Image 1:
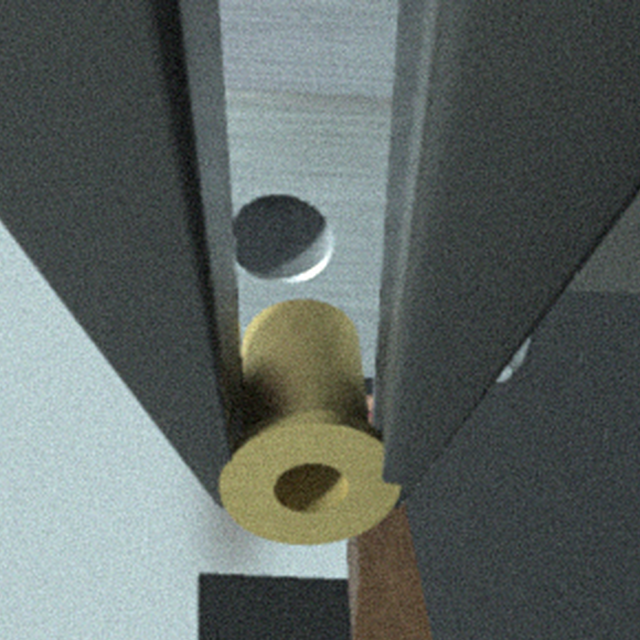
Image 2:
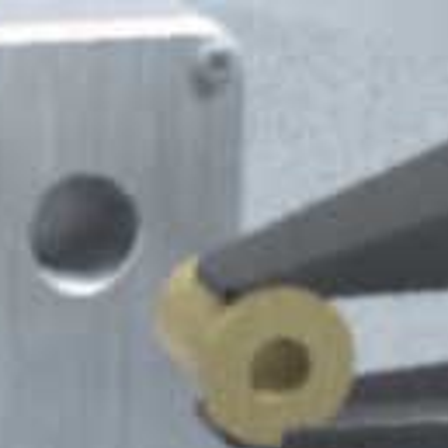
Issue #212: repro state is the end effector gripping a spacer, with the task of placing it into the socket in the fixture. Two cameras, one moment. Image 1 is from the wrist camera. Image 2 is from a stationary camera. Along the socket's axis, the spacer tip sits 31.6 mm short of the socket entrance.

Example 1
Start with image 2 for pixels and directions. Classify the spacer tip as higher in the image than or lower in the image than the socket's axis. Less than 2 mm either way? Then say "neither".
lower

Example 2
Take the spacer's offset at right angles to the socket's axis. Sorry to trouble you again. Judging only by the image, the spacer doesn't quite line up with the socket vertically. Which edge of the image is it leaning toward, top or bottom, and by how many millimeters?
Bottom, 4 mm

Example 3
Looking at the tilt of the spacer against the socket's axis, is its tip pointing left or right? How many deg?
left, 4°

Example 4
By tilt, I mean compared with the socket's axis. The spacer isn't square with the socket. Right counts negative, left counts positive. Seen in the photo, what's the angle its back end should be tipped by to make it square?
4°

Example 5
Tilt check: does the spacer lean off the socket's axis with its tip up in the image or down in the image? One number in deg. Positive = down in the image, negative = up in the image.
-4

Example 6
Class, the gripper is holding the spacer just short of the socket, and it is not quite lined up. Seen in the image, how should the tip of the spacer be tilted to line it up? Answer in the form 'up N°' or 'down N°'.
down 4°
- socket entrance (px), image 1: (280, 240)
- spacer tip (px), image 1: (300, 347)
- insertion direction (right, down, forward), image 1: [0.02, -0.81, 0.59]
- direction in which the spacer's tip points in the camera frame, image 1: [-0.05, -0.77, 0.64]
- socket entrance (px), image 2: (85, 232)
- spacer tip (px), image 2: (209, 310)
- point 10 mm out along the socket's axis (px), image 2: (105, 248)
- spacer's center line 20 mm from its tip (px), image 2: (266, 357)
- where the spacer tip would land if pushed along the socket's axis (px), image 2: (139, 255)
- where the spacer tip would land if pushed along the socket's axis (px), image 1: (306, 197)
